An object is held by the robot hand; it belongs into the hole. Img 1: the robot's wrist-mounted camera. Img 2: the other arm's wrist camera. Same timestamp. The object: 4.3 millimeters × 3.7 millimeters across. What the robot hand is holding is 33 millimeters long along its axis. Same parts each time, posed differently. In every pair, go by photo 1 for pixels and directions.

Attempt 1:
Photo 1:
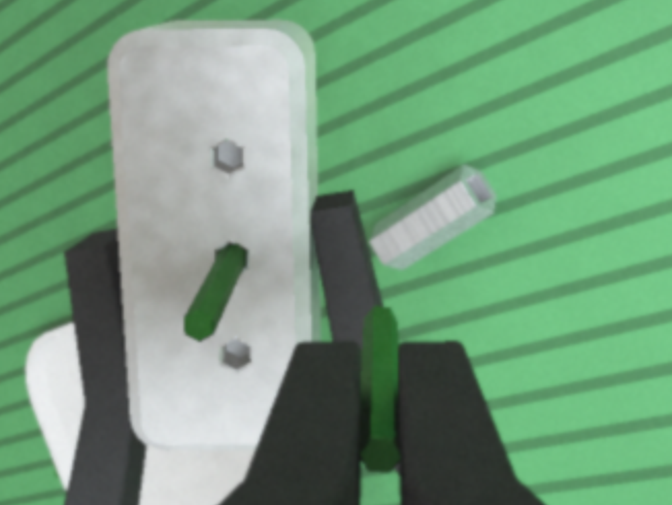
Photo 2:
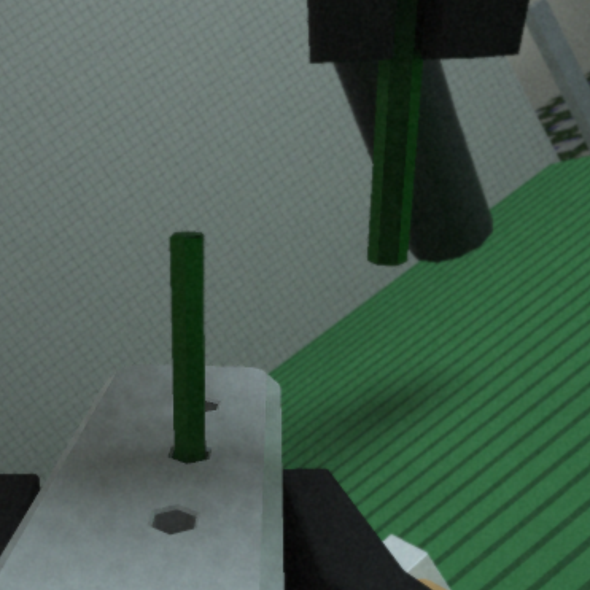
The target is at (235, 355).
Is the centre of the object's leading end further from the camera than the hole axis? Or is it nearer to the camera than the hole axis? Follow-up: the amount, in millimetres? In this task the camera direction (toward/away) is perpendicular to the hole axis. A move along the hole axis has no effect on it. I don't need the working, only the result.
nearer, 19.4 mm
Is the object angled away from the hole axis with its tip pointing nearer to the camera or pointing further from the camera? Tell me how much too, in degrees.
nearer, 1°
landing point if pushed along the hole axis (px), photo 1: (380, 260)

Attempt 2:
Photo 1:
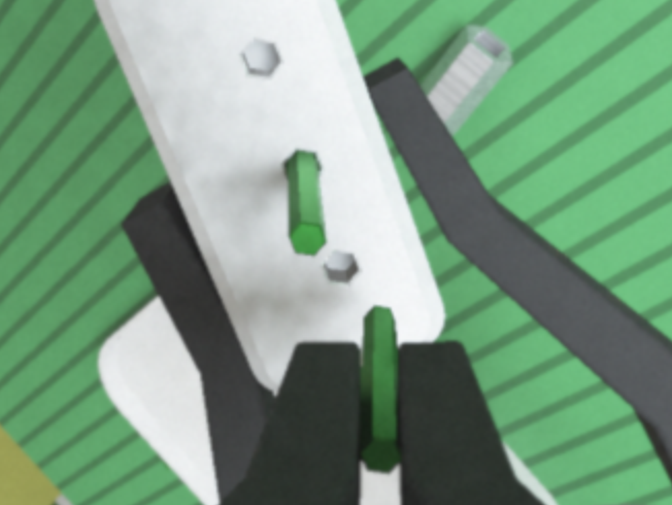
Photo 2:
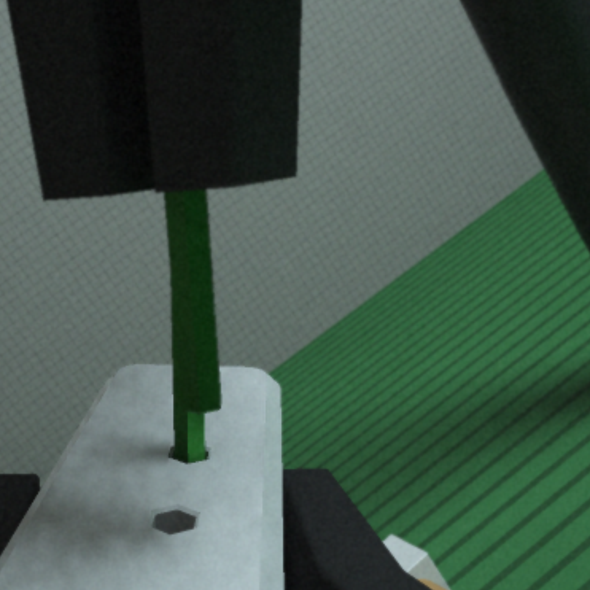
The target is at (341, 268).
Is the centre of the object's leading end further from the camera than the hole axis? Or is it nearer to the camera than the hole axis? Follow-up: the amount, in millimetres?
further, 1.9 mm
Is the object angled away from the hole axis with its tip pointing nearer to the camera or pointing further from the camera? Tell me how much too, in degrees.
further, 3°
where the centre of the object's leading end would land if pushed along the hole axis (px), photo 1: (370, 275)

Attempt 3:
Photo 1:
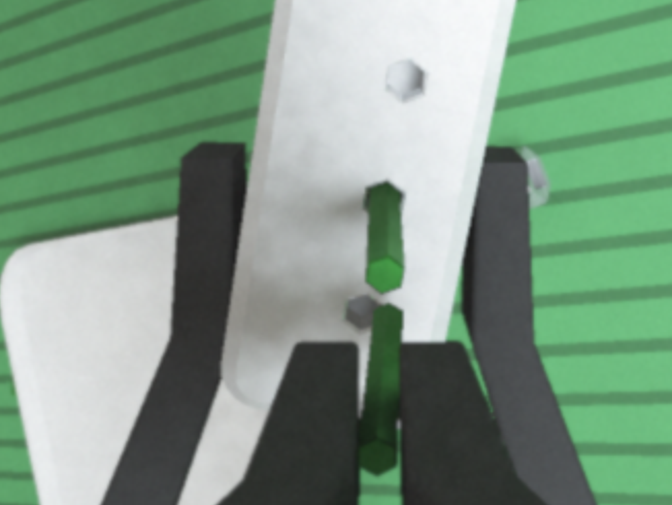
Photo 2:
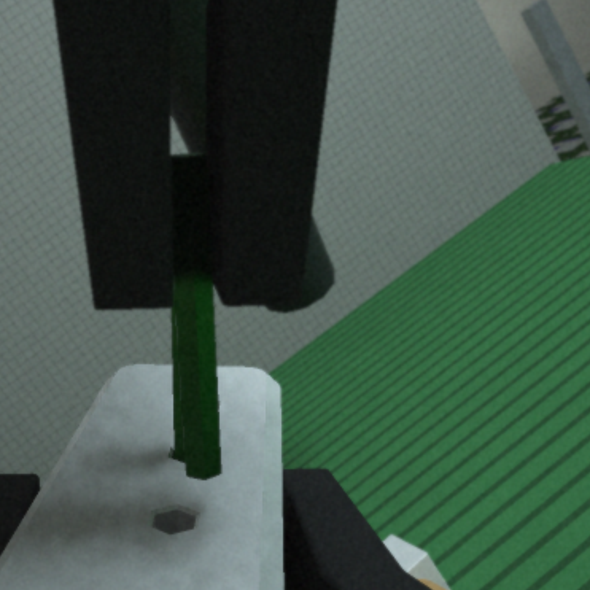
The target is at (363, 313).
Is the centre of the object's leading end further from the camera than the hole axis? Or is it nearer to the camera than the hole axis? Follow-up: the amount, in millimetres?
nearer, 1.5 mm
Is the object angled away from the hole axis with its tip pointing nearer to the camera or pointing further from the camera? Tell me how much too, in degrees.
nearer, 1°
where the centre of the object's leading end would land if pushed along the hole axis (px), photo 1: (388, 303)

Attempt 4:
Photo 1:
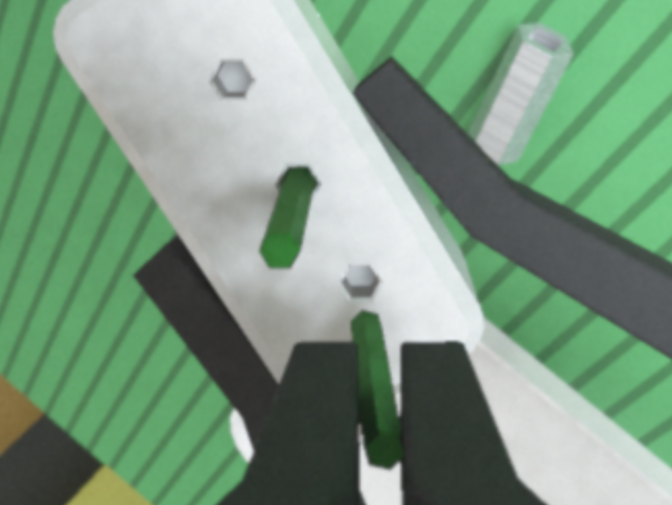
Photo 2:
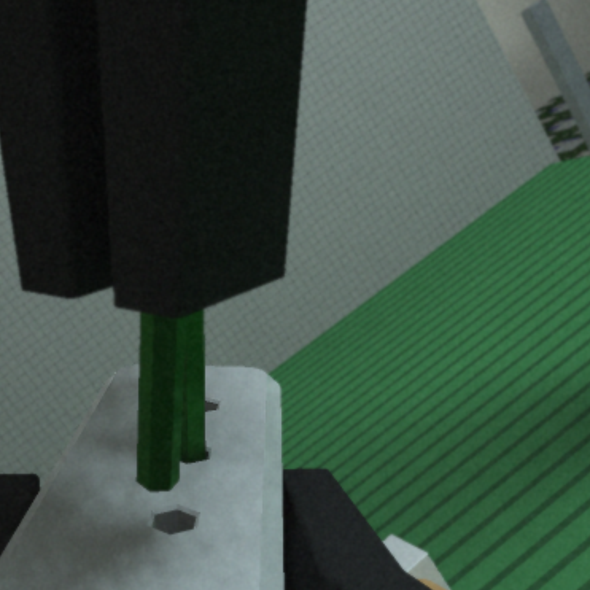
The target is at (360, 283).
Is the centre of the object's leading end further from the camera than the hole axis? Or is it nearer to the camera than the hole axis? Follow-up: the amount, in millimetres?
further, 3.3 mm
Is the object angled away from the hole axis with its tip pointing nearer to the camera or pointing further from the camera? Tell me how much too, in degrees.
further, 2°
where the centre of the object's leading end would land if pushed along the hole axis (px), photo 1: (366, 306)

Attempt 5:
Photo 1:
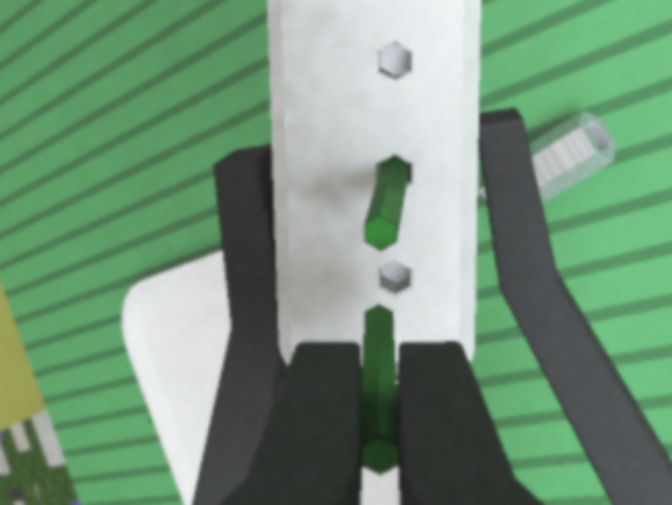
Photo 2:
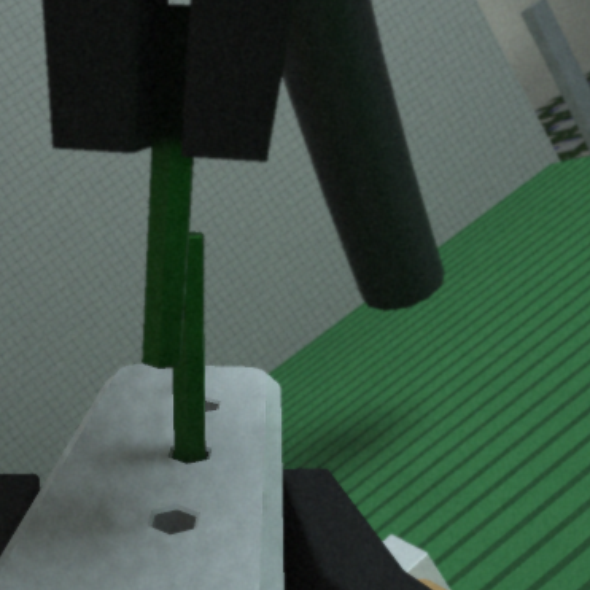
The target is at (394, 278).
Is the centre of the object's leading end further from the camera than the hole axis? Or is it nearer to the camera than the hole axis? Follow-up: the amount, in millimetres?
nearer, 0.9 mm
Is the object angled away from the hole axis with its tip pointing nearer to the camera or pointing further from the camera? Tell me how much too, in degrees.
further, 1°
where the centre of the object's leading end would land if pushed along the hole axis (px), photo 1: (387, 271)
